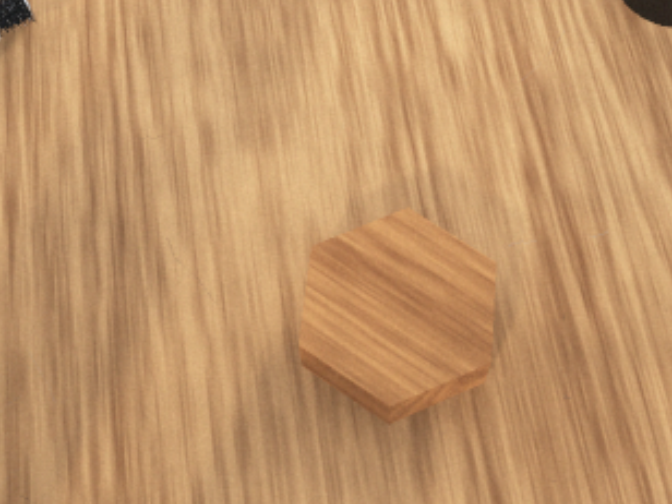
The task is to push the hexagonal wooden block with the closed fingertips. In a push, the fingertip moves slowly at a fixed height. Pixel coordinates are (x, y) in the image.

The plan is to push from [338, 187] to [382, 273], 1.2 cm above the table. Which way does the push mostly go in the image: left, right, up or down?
down

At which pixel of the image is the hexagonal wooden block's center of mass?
[398, 314]

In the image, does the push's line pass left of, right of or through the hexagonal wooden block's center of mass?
Through it

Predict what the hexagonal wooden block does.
It slides along with almost no turn.
